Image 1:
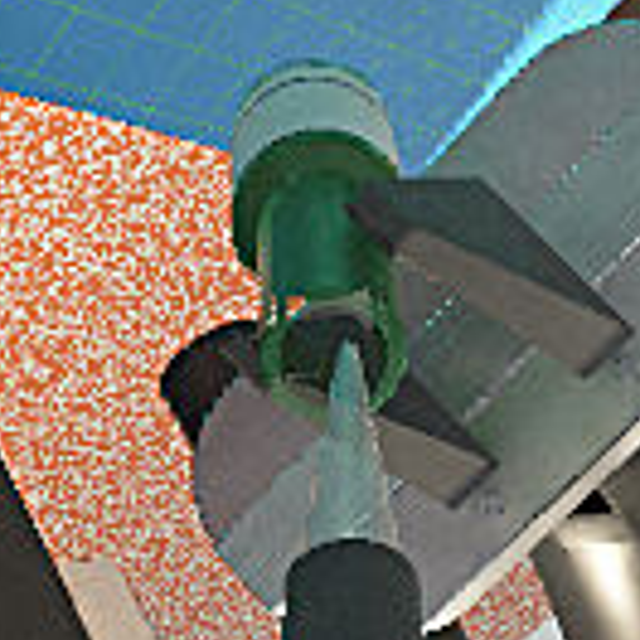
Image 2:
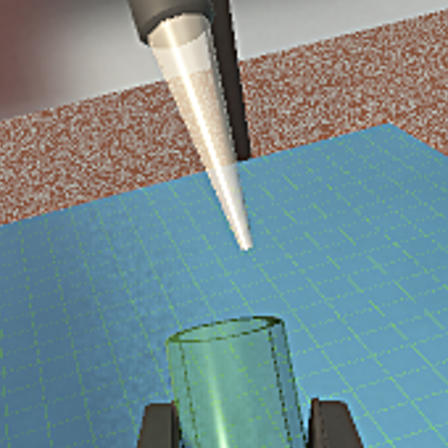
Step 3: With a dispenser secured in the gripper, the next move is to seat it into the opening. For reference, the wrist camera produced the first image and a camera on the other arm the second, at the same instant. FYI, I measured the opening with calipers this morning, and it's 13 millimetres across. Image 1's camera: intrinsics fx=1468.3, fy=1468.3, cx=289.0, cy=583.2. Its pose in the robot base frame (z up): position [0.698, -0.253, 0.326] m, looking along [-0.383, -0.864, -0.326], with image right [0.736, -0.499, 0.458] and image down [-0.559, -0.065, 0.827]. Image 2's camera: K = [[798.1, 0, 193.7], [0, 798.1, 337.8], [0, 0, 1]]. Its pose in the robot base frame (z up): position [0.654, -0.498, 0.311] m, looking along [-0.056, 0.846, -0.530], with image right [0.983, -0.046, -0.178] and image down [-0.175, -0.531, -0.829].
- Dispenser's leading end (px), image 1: (348, 349)
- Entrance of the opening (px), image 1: (333, 358)
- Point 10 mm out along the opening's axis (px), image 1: (337, 399)
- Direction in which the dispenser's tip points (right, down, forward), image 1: [0.02, -0.69, 0.72]
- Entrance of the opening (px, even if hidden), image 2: (223, 330)
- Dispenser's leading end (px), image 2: (247, 248)
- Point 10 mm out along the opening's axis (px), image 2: (212, 262)
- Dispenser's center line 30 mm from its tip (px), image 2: (189, 64)
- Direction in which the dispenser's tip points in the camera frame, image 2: [0.30, 0.95, -0.08]
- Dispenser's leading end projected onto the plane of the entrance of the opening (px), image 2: (262, 328)
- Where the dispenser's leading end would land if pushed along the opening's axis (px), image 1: (342, 300)
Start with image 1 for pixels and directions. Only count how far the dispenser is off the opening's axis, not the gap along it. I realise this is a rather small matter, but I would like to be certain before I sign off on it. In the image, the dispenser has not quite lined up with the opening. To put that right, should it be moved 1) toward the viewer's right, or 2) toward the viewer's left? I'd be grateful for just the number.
2
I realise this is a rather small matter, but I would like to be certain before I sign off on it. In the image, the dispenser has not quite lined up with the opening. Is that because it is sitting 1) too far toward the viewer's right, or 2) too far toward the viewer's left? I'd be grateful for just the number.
1
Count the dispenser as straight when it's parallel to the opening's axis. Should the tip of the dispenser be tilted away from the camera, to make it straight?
Yes
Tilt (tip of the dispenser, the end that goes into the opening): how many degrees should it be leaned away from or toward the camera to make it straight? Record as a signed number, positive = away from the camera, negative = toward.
8.0°
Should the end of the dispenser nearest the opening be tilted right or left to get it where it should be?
left
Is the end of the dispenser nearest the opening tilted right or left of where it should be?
right
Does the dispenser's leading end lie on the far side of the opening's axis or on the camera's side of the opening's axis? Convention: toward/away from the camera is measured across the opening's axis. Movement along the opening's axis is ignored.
Camera's side
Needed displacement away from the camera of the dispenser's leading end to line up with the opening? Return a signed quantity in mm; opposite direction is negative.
7.1
